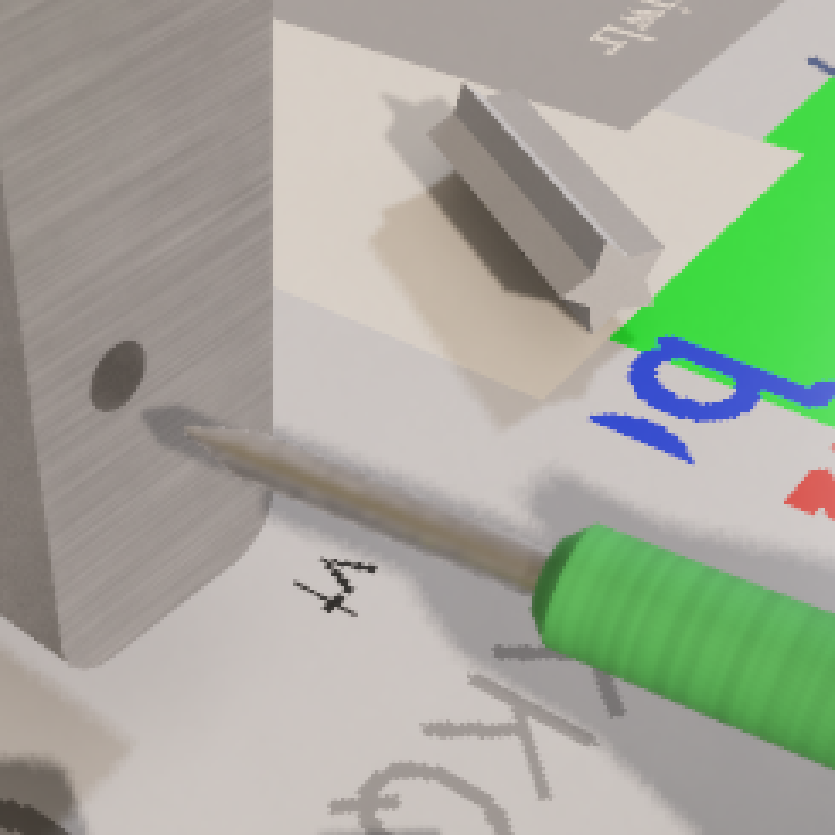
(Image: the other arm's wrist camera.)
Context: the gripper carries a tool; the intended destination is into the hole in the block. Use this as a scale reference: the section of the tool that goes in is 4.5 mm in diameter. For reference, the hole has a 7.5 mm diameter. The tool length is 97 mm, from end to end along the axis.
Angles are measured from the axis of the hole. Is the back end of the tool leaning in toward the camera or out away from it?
away
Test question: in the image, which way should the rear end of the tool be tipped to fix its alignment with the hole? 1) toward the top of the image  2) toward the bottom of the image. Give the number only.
2
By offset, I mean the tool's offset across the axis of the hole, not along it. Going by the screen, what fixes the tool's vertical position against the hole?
Bring it higher
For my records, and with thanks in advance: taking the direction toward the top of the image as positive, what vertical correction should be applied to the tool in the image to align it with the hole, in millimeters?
+1.2 mm
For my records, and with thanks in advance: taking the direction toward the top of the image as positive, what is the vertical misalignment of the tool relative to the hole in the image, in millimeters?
-1.2 mm
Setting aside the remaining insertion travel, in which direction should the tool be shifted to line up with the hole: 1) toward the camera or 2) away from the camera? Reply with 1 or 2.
2
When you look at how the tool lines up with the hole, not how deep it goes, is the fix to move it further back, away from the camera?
Yes
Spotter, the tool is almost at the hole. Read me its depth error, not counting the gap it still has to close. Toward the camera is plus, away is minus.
+1.1 mm
